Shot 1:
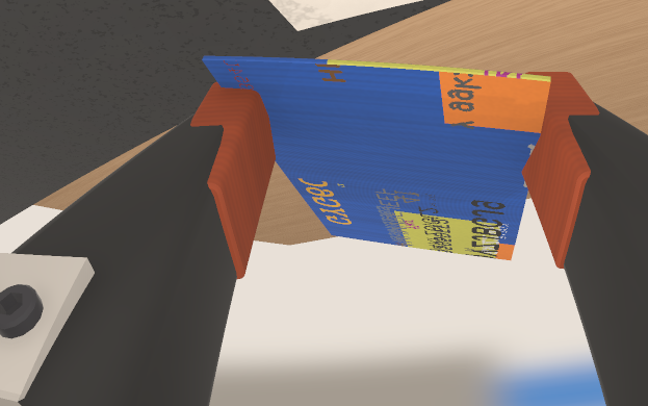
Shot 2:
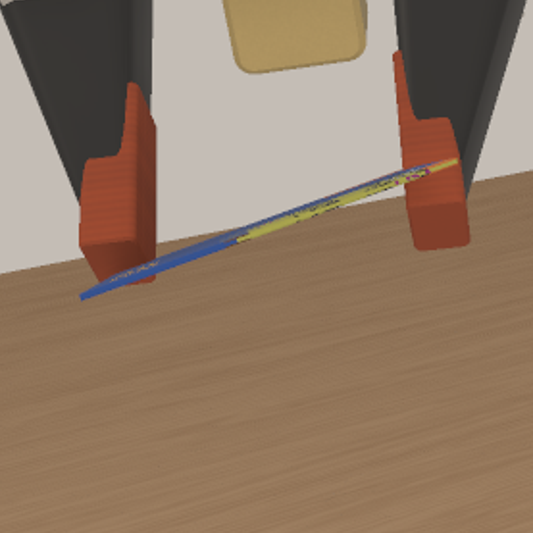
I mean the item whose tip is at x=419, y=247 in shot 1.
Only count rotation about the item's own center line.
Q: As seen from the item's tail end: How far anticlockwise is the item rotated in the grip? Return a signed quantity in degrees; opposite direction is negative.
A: -13.1
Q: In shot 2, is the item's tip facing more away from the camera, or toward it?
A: Toward
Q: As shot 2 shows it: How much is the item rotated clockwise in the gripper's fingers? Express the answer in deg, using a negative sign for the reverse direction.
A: -13.1
